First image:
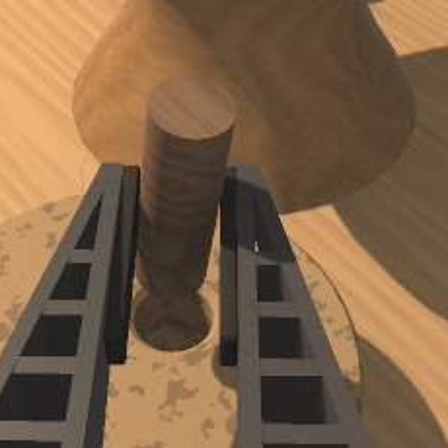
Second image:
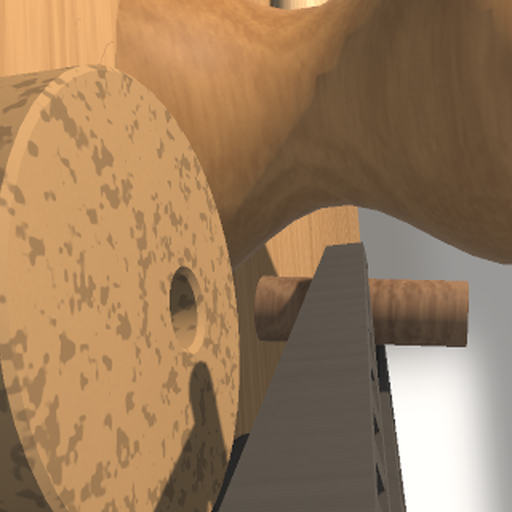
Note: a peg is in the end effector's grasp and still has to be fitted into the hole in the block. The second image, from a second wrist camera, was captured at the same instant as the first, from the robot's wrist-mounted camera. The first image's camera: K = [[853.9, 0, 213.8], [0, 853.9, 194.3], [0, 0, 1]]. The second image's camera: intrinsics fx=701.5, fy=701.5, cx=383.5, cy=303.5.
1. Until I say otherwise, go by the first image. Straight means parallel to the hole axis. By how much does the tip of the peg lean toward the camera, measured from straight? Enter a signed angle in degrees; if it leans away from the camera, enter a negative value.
-4°
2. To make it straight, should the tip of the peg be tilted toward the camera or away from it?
The tip should be tilted 4° toward the camera.
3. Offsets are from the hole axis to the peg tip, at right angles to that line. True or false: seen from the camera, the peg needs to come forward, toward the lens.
False
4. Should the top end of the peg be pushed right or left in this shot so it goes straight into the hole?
Left.
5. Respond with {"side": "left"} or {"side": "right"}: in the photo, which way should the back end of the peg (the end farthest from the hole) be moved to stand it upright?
{"side": "left"}
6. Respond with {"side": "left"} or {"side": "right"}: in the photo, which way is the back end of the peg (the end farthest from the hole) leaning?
{"side": "right"}
